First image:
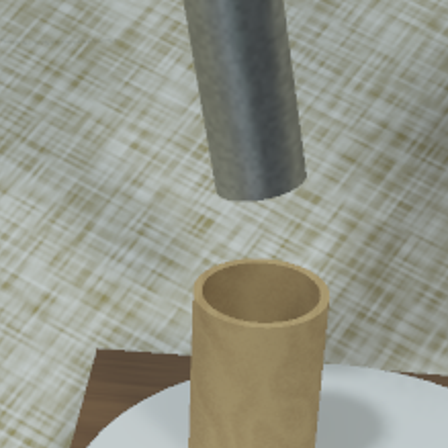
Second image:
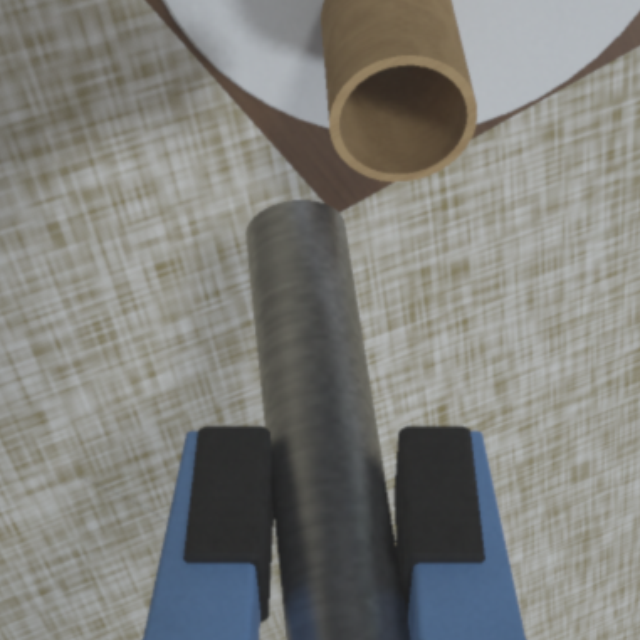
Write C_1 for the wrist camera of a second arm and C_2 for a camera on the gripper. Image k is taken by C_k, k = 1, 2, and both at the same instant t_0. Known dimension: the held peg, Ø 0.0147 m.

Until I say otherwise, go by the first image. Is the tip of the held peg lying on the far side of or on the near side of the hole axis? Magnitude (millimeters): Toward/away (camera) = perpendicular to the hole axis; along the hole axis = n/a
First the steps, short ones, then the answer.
The first image: tip at [261, 182], hole at [261, 292]
The second image: tip at [295, 232], hole at [403, 122]
Let g be the gap along the axis, d the offset away from the first image's camera, and s the offset to the right in the first image
s ≈ -1.1 mm
In the first image it looks 16.8 mm out along the axis: 0.87 g + 0.48 d = 16.8
In the second image it looks -18.0 mm across the axis (right is positive): -0.9 d - 0.43 s = -18.0
Solving: g = 8.0 mm, d = 20.5 mm
Answer: 20.5 mm to the far side

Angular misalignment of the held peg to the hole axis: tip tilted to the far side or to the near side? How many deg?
4 deg to the near side

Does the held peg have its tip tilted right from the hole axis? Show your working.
Tip at [261, 182]
20 mm back along its center line: [241, 53]
If it were straight, that would be at [268, 54]
The difference has a component of 27.6 px left
At about 6.63 px/mm, that's 27.6 / 6.63 = 4.2 mm
Its back end leans asin(4.2 / 20) = 12° that way, so its tip points right
Answer: Yes

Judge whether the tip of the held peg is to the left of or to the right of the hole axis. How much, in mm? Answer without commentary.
1.1 mm left

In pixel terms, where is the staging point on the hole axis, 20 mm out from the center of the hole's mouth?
[269, 166]

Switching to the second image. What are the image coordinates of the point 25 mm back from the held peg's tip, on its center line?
[314, 380]

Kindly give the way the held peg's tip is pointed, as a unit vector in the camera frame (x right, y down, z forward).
[-0.12, -0.87, 0.47]

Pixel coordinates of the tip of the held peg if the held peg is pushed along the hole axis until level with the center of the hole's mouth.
[294, 197]

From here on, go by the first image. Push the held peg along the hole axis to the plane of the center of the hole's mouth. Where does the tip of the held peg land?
[258, 228]

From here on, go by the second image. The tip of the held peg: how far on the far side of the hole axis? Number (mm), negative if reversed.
+11.5

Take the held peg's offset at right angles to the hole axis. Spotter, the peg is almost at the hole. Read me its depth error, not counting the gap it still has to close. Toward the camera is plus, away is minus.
-11.5 mm
